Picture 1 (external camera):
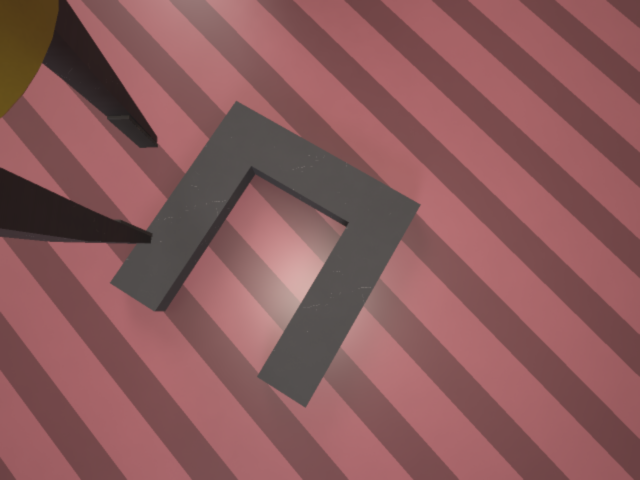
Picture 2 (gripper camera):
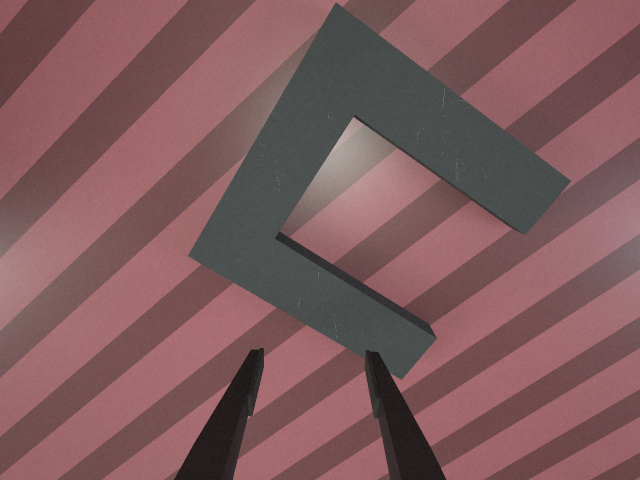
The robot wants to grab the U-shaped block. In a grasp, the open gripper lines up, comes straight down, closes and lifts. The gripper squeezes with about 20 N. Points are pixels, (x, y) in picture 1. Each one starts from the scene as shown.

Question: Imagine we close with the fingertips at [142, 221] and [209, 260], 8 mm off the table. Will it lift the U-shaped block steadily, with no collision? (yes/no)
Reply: yes

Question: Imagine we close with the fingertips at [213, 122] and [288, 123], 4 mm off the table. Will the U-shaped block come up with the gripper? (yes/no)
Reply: no

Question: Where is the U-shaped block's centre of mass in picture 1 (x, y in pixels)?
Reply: [279, 230]

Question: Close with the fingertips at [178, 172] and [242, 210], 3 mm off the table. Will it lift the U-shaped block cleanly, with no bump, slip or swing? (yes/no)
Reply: yes

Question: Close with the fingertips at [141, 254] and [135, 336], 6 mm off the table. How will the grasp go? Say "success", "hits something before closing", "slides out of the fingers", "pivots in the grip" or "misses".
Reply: hits something before closing

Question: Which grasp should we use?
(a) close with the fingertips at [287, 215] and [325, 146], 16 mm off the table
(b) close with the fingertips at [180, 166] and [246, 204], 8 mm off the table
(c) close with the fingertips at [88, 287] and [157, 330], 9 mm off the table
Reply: (b)

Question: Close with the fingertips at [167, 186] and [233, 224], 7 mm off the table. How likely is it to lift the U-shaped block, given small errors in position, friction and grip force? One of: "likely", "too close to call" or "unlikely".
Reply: likely

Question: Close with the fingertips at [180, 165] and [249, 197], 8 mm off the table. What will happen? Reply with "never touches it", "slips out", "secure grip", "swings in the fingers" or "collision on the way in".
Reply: secure grip

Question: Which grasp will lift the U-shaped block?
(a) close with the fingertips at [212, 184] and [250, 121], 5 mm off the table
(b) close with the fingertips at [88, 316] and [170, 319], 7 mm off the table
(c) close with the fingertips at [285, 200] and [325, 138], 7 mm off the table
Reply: (c)
